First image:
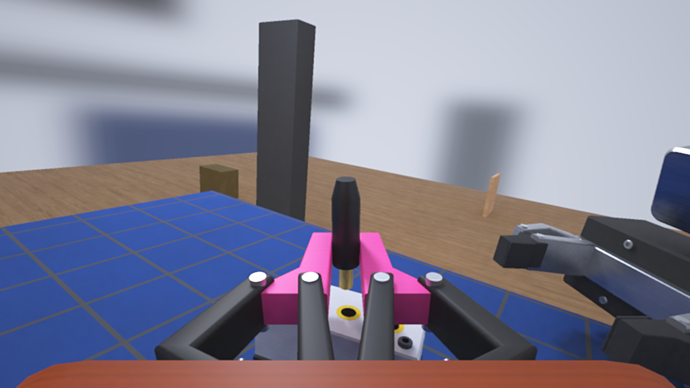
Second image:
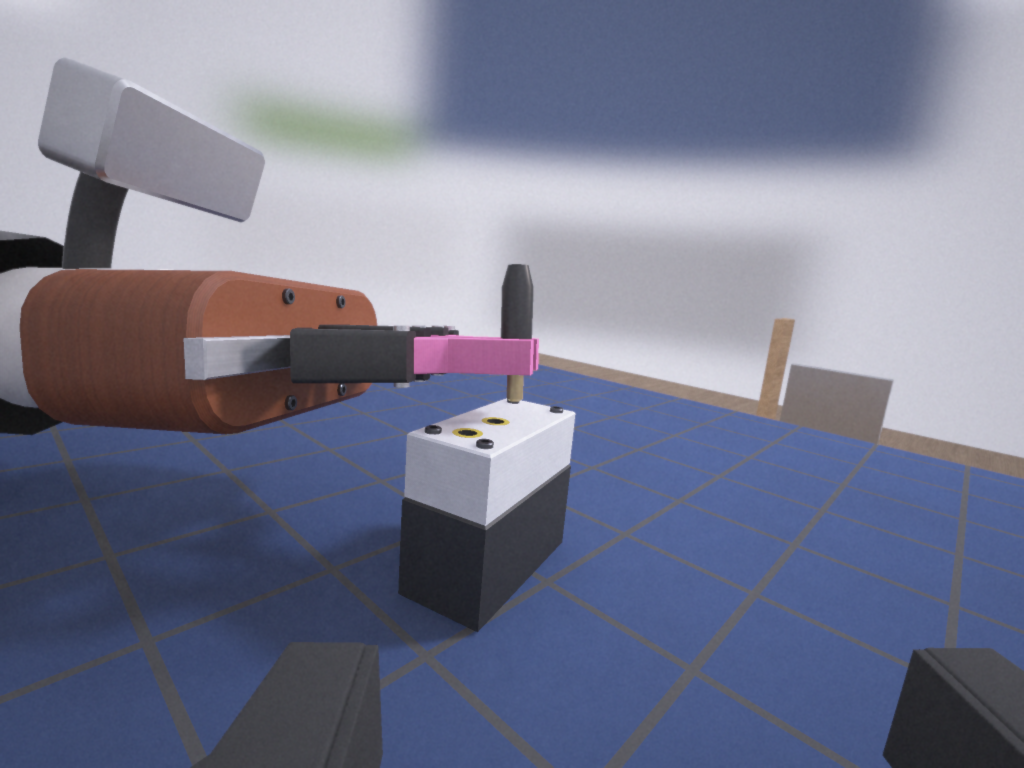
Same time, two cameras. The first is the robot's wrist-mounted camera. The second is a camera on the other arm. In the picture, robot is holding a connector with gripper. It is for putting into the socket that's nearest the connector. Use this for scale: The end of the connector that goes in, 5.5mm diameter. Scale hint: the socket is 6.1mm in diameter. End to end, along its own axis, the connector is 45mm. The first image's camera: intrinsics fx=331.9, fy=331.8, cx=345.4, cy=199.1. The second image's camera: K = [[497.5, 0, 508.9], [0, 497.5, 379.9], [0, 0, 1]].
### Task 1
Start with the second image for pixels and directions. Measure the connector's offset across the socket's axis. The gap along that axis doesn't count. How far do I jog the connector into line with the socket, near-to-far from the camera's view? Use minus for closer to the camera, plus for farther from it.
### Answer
-0.8 mm

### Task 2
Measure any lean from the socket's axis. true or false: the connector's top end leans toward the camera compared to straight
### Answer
false

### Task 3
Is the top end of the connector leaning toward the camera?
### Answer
No

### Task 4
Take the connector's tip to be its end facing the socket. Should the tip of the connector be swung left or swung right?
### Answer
It should be swung left.

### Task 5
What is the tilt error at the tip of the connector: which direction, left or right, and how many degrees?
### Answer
Right, 3.3°

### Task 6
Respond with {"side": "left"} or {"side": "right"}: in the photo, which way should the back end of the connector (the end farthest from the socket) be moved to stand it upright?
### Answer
{"side": "right"}

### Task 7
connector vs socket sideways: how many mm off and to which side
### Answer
5.8 mm, right
